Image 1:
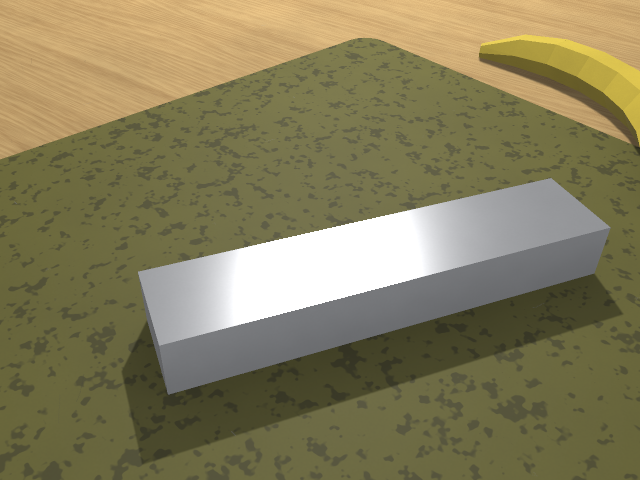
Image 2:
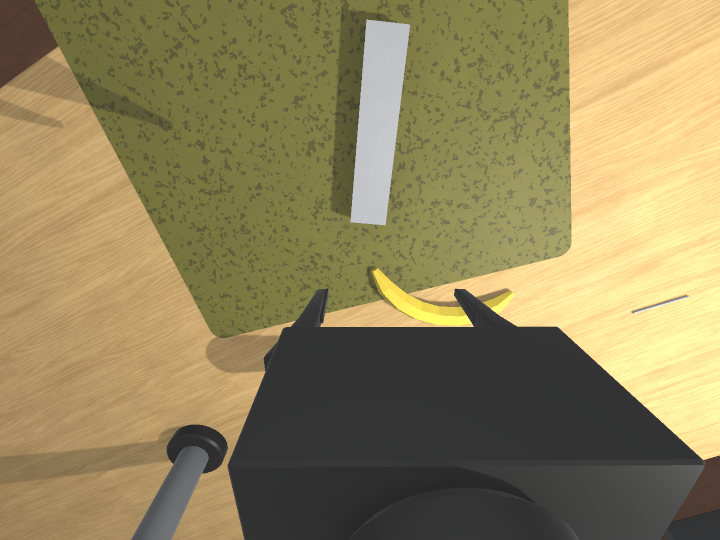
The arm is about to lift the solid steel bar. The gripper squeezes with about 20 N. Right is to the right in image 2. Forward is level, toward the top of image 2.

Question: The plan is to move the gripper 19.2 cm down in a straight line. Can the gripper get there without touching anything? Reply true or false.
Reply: true
